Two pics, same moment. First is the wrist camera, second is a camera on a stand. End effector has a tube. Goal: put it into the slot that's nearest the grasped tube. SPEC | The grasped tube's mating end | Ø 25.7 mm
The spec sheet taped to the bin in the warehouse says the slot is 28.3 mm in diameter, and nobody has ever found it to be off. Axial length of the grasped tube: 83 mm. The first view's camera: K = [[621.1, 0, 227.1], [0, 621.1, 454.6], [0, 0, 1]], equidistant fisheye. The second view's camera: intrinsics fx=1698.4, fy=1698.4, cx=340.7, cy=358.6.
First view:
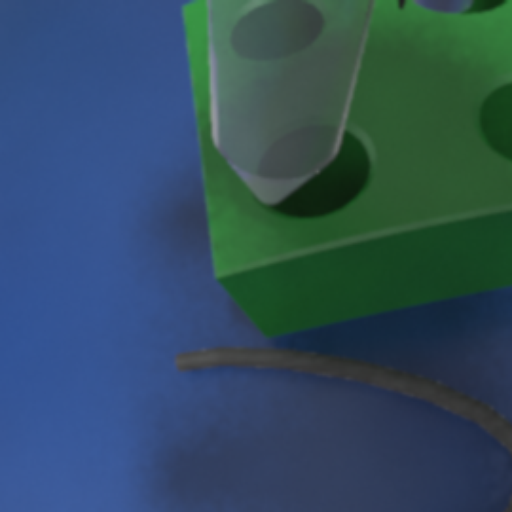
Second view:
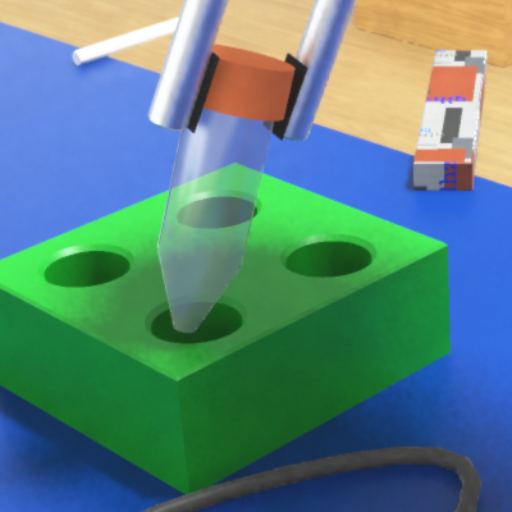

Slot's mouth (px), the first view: (310, 165)
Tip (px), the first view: (270, 192)
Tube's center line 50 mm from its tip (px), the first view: (287, 30)
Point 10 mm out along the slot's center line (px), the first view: (299, 140)
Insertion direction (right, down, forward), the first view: [0.35, 0.17, 0.92]
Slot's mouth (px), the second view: (196, 318)
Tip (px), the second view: (184, 329)
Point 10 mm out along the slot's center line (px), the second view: (193, 289)
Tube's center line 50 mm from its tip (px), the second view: (218, 169)
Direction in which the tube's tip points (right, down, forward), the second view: [-0.23, 0.93, 0.29]
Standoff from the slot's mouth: 3 mm
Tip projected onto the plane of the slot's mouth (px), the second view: (185, 338)
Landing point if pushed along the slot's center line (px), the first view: (273, 199)
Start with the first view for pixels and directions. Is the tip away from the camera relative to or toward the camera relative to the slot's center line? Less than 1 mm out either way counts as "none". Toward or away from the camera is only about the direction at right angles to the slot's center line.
Toward
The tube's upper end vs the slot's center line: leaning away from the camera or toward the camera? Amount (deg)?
Toward, 6.6°
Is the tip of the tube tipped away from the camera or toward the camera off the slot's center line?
Away
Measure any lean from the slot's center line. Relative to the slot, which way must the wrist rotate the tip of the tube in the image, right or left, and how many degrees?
Right, 19.2 degrees
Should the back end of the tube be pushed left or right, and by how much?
Left, 19.2°
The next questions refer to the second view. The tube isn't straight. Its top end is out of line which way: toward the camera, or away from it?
away
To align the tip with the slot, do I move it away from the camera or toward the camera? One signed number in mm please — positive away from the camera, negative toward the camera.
12
